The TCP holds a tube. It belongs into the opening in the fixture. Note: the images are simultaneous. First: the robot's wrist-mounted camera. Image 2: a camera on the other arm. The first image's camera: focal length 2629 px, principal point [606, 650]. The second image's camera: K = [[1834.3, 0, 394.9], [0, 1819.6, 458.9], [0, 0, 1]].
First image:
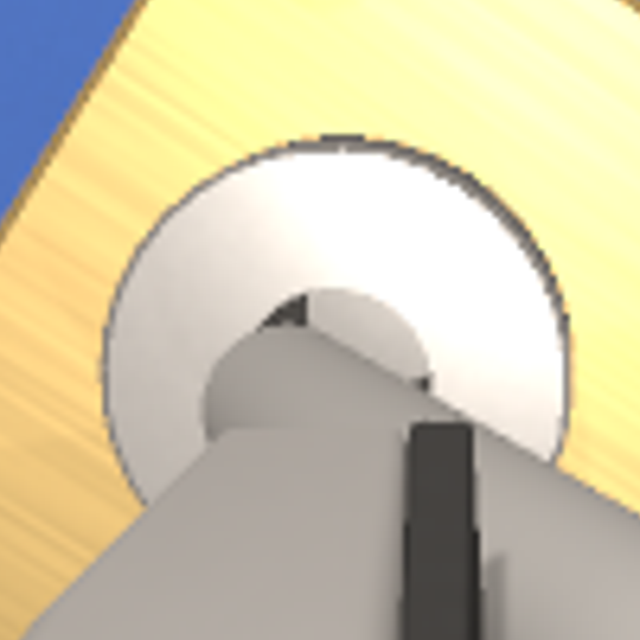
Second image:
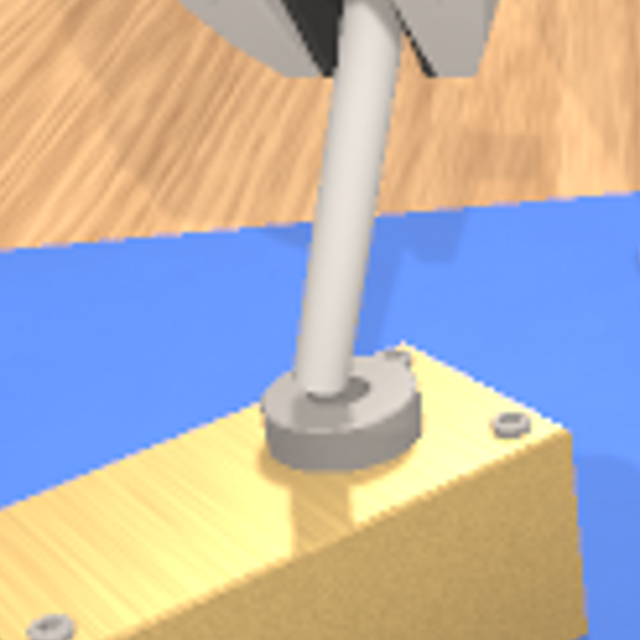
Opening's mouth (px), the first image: [336, 383]
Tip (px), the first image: [286, 409]
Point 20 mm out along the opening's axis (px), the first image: [288, 456]
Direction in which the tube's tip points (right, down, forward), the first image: [-0.30, -0.23, 0.93]
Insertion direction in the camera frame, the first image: [-0.01, -0.23, 0.97]
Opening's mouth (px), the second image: [338, 390]
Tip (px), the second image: [320, 378]
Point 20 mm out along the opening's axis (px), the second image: [317, 253]
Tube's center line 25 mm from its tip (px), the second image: [345, 213]
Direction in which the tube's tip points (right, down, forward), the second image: [-0.15, 0.80, 0.58]
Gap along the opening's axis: 2 mm
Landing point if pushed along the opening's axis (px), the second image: [322, 392]
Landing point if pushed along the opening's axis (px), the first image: [291, 402]

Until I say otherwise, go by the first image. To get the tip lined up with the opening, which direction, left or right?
Right

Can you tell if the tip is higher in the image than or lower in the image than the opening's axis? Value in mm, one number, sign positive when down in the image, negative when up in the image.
1

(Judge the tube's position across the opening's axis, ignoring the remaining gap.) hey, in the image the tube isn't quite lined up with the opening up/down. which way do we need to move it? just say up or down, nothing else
up

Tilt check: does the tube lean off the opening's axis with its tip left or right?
Left
